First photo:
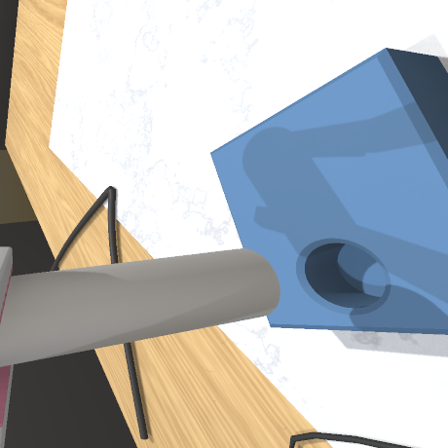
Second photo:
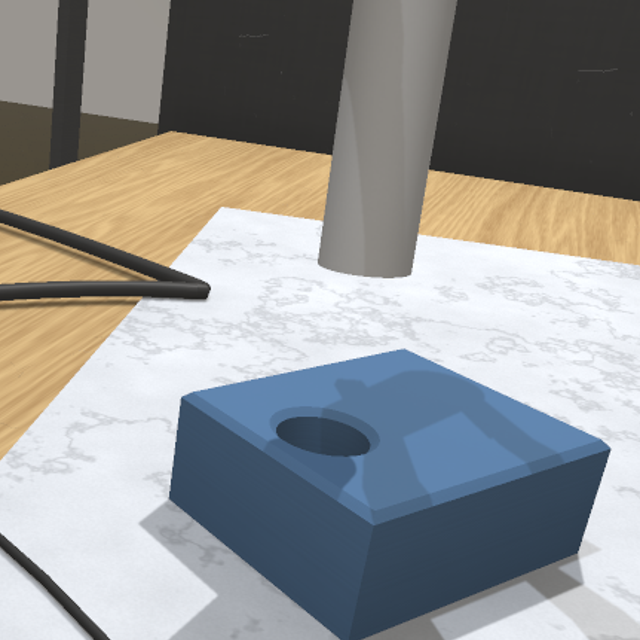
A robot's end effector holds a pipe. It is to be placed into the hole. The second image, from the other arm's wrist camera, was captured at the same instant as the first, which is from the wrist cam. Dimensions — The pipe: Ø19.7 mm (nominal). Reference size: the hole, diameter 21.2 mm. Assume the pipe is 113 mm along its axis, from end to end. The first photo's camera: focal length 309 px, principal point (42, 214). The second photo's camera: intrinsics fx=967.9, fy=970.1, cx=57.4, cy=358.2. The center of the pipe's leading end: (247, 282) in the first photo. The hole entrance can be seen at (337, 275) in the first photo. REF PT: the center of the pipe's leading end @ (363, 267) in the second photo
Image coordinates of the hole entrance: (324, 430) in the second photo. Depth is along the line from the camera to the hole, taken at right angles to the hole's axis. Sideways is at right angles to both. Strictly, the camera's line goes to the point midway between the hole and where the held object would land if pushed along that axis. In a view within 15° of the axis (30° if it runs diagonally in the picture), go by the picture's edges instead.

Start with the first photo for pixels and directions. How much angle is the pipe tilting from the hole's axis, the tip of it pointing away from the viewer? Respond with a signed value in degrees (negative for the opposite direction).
-5
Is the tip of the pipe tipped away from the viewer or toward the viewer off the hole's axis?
Toward
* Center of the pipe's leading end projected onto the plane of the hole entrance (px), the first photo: (328, 263)
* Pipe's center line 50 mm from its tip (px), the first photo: (87, 306)
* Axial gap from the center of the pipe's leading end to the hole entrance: 38.1 mm
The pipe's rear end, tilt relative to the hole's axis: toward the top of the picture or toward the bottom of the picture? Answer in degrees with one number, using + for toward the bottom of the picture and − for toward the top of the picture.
-3
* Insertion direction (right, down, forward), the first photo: [0.94, -0.09, 0.34]
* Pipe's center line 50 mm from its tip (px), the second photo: (400, 24)
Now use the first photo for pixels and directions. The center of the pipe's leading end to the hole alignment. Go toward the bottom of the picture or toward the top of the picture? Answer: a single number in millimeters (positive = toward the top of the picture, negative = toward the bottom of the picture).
-4.3
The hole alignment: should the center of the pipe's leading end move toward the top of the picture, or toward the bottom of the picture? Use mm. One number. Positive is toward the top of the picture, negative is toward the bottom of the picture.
-4.3
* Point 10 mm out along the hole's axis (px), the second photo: (331, 390)
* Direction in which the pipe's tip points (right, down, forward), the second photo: [-0.05, 0.95, 0.30]
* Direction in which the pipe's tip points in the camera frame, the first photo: [0.97, -0.07, 0.25]
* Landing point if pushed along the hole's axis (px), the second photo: (333, 424)
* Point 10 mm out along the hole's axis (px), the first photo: (318, 280)
